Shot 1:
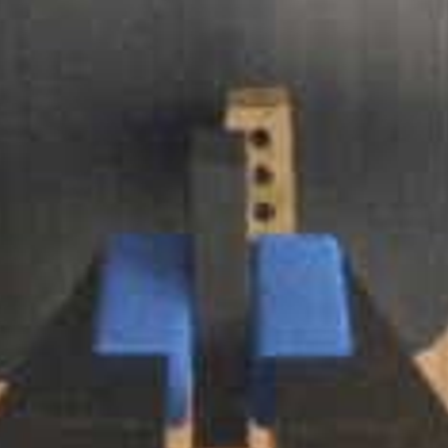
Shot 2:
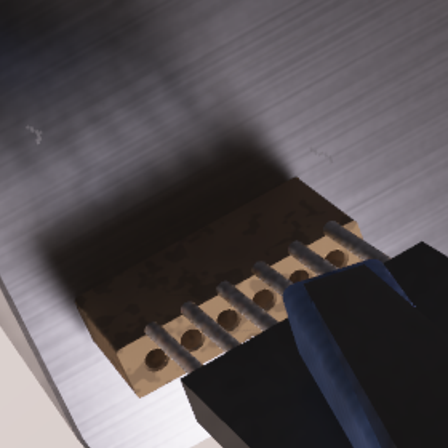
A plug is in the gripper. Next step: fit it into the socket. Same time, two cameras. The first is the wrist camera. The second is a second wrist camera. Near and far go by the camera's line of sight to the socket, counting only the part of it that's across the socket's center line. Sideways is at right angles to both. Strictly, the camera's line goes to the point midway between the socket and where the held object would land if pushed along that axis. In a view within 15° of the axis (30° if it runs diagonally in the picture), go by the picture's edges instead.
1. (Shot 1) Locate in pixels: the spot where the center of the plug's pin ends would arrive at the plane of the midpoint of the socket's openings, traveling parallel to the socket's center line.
[221, 228]
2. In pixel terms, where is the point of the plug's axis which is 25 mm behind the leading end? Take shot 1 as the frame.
[220, 302]
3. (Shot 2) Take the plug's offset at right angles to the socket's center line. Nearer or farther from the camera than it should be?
nearer
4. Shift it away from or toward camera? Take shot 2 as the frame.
Away
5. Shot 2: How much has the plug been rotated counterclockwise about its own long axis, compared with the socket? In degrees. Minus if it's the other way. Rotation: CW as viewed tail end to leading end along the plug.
-2.3
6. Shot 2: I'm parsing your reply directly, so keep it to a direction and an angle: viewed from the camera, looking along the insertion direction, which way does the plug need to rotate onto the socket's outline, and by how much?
counterclockwise 2.3°
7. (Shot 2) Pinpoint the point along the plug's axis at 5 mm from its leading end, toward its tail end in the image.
[276, 305]
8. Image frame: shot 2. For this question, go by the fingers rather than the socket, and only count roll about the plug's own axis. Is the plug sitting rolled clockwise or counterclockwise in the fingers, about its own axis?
counterclockwise
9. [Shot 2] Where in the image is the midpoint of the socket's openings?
[246, 310]
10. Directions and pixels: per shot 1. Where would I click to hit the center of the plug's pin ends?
[221, 230]
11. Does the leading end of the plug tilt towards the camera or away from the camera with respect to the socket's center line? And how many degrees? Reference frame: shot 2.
towards, 1.0 deg
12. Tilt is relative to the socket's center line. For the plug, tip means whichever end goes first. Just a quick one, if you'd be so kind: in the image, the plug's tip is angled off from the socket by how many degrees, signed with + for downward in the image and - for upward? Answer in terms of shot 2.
+3.6°
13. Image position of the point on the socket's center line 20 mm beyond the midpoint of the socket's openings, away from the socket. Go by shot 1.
[270, 301]
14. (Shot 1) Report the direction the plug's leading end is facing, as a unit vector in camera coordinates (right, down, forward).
[0.01, -0.13, 0.99]
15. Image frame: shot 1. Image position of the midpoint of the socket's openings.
[263, 231]
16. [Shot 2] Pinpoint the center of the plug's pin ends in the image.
[241, 278]
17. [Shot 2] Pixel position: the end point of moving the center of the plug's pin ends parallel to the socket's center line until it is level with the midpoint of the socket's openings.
[237, 274]
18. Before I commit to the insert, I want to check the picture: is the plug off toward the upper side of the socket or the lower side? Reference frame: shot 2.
It's off toward the upper side in the picture.
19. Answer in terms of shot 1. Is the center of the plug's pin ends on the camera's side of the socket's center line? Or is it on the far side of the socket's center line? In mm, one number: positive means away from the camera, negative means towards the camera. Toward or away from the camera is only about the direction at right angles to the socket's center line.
-0.5
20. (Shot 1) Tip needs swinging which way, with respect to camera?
Toward the camera.
